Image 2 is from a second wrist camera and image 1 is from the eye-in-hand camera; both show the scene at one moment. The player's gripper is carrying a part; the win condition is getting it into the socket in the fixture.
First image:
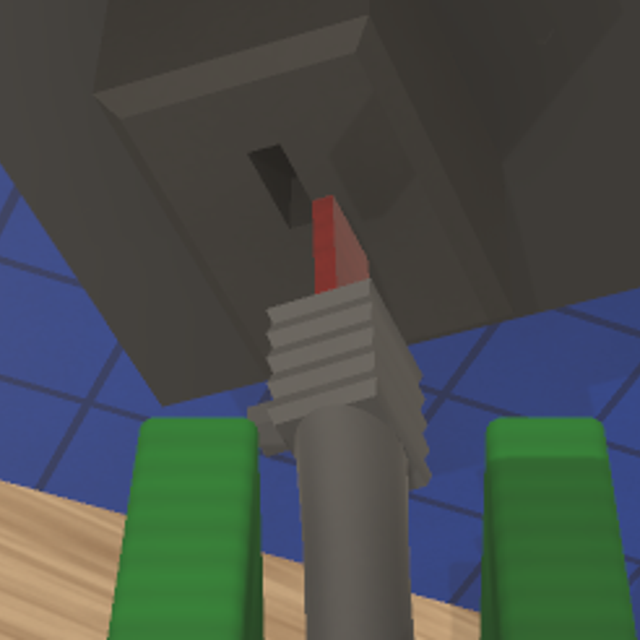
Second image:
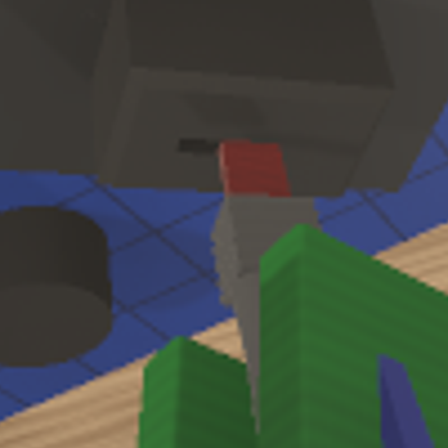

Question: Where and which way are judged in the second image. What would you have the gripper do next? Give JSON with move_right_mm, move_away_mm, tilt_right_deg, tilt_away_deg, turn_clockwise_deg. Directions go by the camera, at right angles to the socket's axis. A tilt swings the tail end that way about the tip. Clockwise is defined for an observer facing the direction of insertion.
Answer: {"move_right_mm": -4.5, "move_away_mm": 1.7, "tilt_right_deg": -1, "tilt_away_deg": 3, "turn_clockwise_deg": 0}
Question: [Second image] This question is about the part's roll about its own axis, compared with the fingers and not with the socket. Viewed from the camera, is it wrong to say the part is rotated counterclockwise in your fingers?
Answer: No
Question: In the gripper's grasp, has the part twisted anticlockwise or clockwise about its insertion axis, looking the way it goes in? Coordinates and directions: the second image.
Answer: Anticlockwise
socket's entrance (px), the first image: (284, 187)
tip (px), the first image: (340, 229)
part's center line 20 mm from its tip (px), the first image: (350, 440)
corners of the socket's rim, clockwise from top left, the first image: (246, 153), (280, 143), (321, 220), (289, 228)
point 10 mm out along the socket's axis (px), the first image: (279, 285)
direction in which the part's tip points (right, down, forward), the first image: [-0.05, -0.58, 0.81]
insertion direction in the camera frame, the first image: [0.00, -0.59, 0.81]
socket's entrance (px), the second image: (211, 147)
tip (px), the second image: (248, 146)
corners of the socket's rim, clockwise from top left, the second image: (180, 138), (247, 142), (242, 156), (175, 152)
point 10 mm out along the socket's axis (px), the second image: (221, 212)
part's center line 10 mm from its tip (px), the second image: (260, 209)
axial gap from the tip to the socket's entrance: 2.2 mm
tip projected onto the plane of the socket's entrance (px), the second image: (246, 132)
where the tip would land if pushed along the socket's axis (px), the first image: (340, 208)
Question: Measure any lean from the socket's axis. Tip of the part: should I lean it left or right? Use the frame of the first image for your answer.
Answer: Right.
